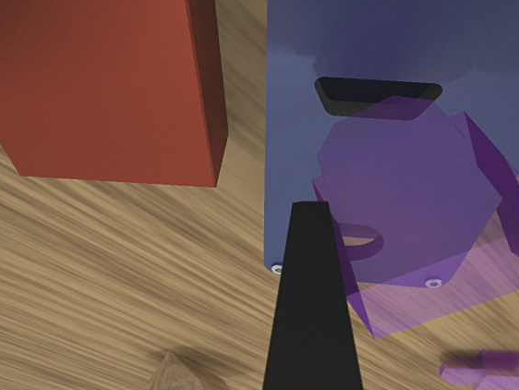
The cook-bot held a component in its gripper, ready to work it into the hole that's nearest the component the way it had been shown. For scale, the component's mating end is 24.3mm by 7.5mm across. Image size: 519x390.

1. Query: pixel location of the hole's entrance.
(374, 99)
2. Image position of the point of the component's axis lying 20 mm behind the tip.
(397, 176)
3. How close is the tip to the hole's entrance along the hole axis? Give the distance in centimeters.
0.44 cm
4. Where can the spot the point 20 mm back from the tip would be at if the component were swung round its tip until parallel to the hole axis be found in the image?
(373, 186)
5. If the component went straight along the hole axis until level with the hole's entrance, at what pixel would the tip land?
(364, 104)
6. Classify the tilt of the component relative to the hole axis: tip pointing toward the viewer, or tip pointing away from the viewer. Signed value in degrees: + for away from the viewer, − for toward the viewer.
4
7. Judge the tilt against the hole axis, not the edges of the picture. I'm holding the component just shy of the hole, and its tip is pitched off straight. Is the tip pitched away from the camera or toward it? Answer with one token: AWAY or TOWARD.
AWAY
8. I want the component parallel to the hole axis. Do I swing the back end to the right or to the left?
Left
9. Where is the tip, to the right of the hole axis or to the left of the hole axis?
Left
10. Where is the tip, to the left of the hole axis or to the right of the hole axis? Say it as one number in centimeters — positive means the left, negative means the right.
0.22
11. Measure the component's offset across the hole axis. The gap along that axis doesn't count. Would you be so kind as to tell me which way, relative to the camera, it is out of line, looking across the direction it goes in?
Away from the camera
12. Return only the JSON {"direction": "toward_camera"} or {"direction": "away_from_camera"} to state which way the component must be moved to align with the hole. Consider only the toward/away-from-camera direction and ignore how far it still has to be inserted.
{"direction": "toward_camera"}
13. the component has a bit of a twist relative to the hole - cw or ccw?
ccw
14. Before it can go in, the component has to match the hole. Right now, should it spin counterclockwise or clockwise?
clockwise
